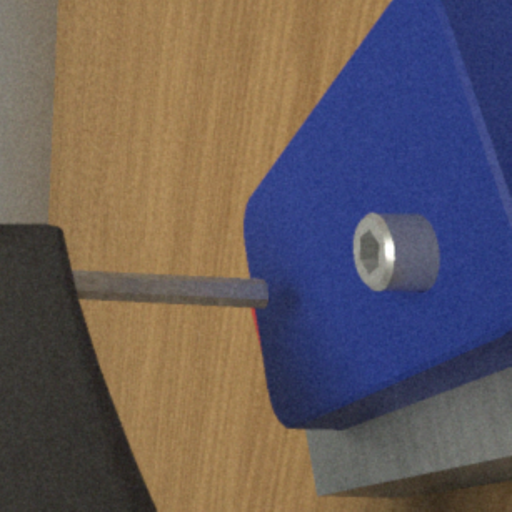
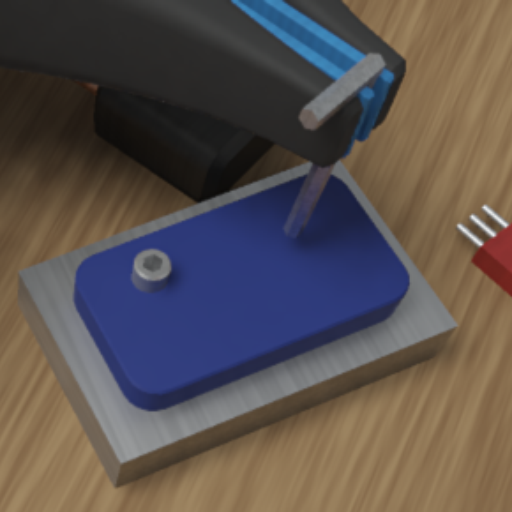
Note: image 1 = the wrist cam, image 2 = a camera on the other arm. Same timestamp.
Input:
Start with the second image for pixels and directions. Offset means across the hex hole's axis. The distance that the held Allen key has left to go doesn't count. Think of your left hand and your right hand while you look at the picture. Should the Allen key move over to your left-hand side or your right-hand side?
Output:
It should move over to the left-hand side.

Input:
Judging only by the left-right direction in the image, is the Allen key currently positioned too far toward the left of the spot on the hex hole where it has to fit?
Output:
No

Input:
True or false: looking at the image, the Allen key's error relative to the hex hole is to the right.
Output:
True

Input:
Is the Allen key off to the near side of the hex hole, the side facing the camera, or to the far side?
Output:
far

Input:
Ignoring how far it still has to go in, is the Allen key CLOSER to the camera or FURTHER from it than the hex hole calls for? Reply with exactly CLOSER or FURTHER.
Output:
FURTHER

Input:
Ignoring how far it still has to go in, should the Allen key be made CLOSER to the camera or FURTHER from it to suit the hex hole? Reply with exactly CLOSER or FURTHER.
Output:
CLOSER

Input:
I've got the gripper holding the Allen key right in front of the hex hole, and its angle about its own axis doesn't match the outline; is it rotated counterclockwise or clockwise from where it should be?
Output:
It's rotated 20° counterclockwise from where it should be.

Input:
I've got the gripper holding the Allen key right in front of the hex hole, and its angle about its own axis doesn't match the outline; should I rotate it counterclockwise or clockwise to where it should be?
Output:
Rotate it 20° clockwise.

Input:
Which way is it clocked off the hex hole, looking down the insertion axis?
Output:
Counterclockwise

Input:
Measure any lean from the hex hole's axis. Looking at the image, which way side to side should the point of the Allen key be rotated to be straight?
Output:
Right
